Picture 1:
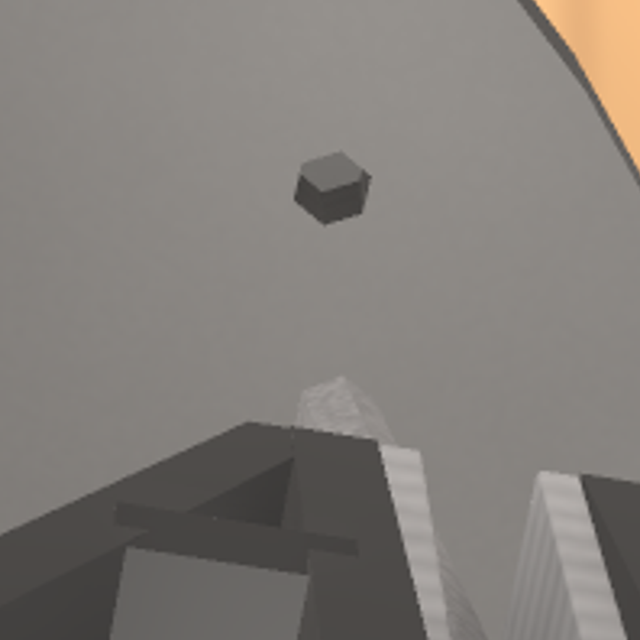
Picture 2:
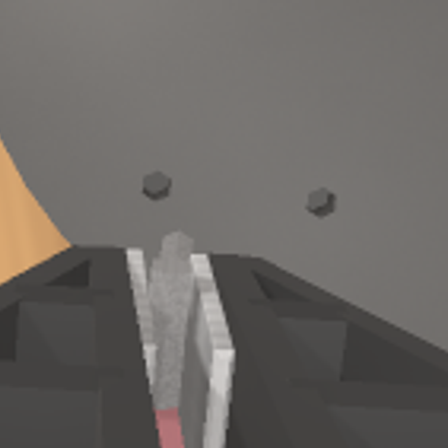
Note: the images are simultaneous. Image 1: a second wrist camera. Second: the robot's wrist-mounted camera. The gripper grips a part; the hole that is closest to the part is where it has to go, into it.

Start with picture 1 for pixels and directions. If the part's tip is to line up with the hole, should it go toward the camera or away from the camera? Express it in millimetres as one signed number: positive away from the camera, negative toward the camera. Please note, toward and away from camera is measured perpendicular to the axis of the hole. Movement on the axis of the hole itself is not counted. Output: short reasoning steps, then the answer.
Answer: Picture 1: leading end at [333, 413], hole at [332, 188]
Picture 2: leading end at [177, 245], hole at [156, 186]
Let g be the gap along the axis, d the offset away from picture 1's camera, and s the offset to the right in picture 1
s ≈ -0.6 mm
In picture 1 it looks 10.4 mm out along the axis: 0.39 g + 0.92 d = 10.4
In picture 2 it looks 7.3 mm out along the axis: 0.24 g - 0.96 d - 0.11 s = 7.3
Solving: g = 28.0 mm, d = -0.5 mm
So: 0.5
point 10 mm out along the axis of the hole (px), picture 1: [336, 262]
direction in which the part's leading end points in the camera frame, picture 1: [-0.16, -0.23, 0.96]
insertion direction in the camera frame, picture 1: [-0.02, -0.32, 0.95]
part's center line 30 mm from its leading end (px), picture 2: [162, 372]
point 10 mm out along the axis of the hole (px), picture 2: [161, 203]
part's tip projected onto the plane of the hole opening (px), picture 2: [161, 189]
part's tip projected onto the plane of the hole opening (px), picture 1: [322, 180]
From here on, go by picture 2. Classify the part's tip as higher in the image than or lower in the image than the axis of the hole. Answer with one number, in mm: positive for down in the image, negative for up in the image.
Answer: 0.4
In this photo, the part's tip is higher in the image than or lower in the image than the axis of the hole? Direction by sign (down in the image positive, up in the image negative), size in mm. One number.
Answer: 0.4
